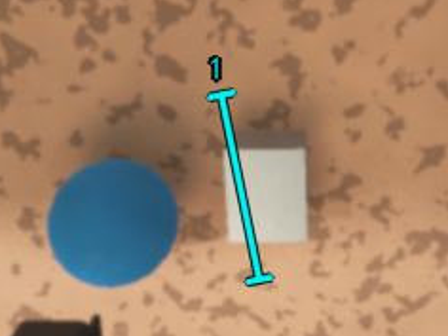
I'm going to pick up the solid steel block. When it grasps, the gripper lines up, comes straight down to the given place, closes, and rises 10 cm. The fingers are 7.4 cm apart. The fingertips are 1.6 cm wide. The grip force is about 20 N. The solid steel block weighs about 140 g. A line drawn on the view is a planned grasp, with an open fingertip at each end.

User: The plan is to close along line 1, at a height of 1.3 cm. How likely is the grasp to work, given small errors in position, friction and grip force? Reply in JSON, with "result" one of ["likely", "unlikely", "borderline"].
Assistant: {"result": "likely"}
